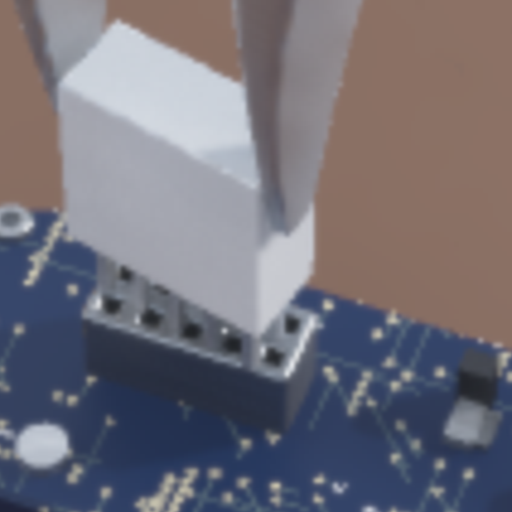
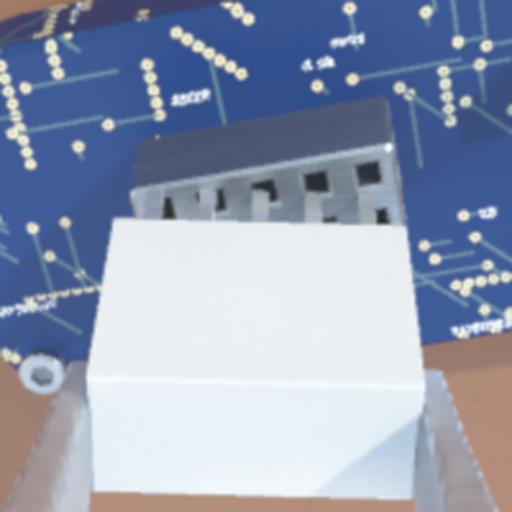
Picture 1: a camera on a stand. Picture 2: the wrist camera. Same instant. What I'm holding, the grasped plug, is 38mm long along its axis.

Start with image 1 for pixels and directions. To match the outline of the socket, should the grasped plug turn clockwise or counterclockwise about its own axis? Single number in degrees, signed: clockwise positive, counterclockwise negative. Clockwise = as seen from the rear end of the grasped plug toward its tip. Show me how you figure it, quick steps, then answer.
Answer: Across its tip, its midline runs from (113, 269) to (268, 353)
Matched to the socket, that would run from (104, 283) to (277, 338)
So it's rolled about 13° clockwise
=> -13
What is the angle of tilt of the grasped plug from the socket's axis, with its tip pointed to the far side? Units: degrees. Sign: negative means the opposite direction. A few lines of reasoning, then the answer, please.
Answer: Tip at (190, 311)
30 mm back along its center line: (187, 147)
If it were straight, that would be at (187, 147)
The difference has a component of 0.0 px to the far side
At about 7.03 px/mm, that's 0.0 / 7.03 = 0.0 mm
Its rear end leans asin(0.0 / 30) = 0° that way
=> 0
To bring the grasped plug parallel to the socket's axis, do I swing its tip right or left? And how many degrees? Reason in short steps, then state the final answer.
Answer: Tip at (190, 311)
30 mm back along its center line: (187, 147)
If it were straight, that would be at (187, 147)
The difference has a component of 0.0 px left
At about 9.07 px/mm, that's 0.0 / 9.07 = 0.0 mm
Its rear end leans asin(0.0 / 30) = 0° that way
=> 0°
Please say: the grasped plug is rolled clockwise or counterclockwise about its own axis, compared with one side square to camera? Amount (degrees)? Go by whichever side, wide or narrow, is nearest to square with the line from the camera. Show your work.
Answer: Across its tip, its midline runs from (113, 269) to (268, 353)
Square to the camera, that would run from (96, 312) to (284, 309)
So it's rolled about 35° clockwise
=> Clockwise, 35°
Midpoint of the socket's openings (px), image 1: (199, 312)
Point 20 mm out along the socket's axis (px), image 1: (197, 206)
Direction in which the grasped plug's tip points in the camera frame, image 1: [-0.03, 0.56, 0.83]
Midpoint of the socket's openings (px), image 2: (269, 217)
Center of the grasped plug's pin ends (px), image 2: (259, 222)
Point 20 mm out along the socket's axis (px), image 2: (267, 322)
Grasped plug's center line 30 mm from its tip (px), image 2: (255, 389)
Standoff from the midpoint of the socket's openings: 0.2 mm
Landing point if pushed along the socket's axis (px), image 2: (259, 221)
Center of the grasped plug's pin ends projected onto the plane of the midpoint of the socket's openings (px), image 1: (190, 311)
